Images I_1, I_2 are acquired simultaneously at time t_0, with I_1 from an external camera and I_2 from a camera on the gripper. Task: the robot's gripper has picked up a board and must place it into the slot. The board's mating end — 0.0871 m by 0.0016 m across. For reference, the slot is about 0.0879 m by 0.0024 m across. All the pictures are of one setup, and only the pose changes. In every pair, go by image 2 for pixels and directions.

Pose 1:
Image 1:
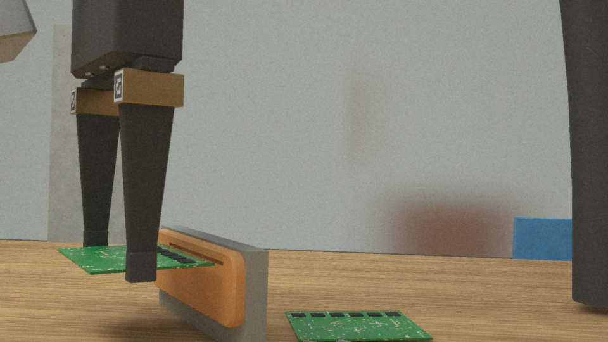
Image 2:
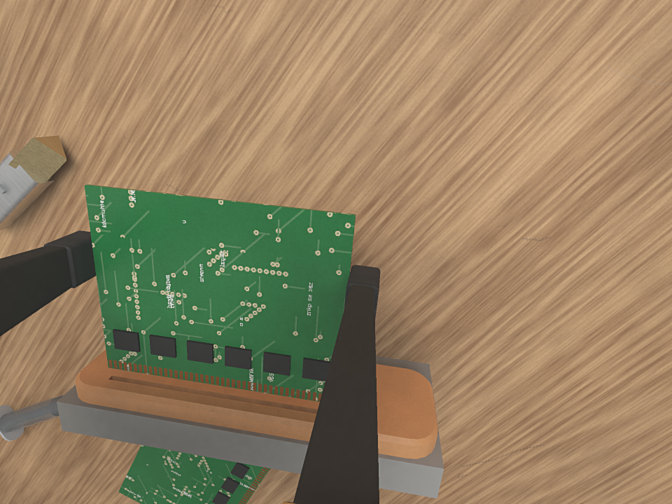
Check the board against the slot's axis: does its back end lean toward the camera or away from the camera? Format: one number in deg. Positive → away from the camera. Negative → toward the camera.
0.0

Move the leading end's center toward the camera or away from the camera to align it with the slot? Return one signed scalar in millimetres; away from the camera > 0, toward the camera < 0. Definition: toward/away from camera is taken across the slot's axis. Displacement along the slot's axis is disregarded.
0.0

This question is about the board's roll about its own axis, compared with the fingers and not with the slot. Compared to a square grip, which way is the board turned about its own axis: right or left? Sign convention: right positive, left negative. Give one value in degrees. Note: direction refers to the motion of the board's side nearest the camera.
0.0

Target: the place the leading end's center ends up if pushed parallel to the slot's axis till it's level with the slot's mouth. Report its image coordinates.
(219, 395)

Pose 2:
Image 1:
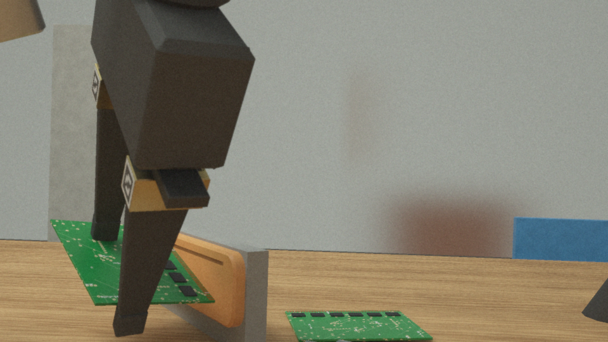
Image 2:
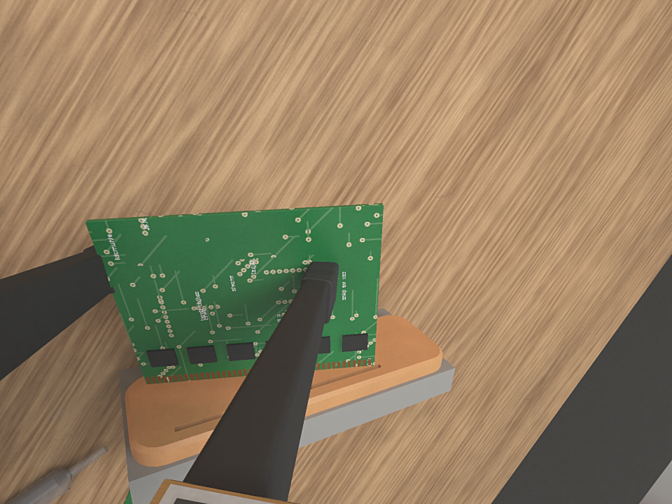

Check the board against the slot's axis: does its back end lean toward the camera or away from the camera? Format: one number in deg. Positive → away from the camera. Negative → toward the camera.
-9.0

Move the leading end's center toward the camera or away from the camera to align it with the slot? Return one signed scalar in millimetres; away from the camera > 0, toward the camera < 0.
0.5

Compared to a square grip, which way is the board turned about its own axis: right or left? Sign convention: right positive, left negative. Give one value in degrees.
14.2

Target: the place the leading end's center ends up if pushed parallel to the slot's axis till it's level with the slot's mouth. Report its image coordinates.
(263, 395)

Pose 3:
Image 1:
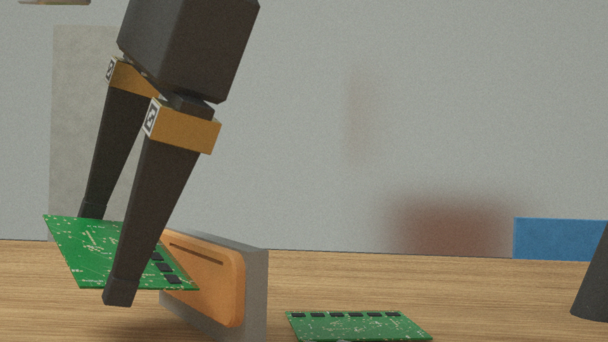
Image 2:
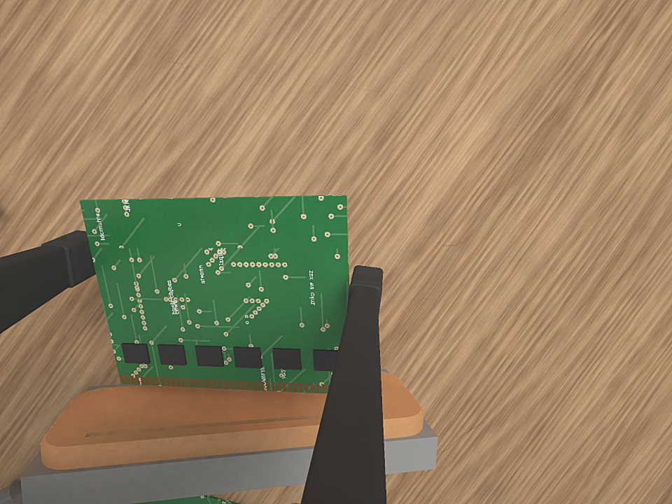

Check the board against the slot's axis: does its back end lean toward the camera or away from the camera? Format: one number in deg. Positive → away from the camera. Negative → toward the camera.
-7.1

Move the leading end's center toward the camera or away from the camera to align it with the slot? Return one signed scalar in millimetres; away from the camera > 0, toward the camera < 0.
-0.7

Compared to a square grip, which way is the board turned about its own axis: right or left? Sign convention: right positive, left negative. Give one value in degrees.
0.5

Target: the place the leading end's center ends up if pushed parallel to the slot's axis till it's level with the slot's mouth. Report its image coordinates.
(232, 421)
